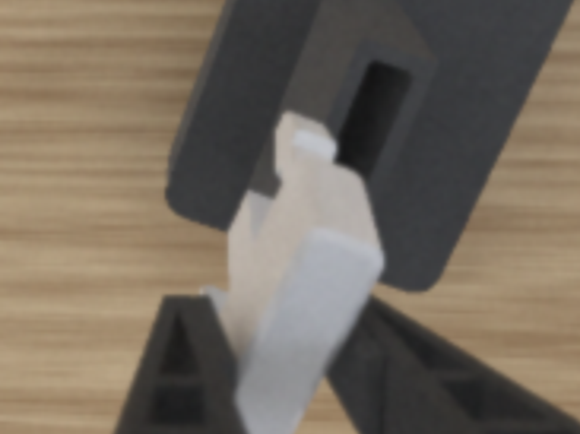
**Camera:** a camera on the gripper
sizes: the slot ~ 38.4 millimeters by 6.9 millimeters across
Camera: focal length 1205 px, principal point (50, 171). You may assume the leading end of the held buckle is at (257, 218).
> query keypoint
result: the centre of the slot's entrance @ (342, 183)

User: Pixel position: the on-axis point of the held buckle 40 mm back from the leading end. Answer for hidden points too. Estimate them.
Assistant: (267, 359)
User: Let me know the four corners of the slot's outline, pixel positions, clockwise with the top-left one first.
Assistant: (370, 58), (416, 73), (316, 298), (274, 284)
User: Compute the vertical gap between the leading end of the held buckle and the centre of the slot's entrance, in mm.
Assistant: 5.2 mm
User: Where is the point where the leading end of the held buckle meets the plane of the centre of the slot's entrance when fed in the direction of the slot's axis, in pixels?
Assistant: (256, 204)
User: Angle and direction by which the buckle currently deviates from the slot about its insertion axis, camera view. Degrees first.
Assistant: 3° clockwise
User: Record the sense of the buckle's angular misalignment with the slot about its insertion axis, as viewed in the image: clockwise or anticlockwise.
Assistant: clockwise
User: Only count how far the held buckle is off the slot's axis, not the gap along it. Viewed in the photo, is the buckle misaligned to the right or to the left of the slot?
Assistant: Left
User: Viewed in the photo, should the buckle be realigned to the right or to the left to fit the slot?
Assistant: Right
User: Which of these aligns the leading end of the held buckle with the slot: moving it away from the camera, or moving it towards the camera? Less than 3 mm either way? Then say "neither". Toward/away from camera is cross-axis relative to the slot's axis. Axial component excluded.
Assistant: neither
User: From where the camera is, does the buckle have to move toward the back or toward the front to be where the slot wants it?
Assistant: front
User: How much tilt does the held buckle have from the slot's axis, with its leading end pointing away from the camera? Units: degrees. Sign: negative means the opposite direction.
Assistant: -2
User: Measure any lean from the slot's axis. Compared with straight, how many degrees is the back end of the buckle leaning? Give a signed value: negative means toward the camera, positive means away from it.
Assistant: +2°
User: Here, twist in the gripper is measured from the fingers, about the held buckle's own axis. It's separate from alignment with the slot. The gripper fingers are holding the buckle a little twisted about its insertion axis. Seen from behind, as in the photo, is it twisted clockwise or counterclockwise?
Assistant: Clockwise
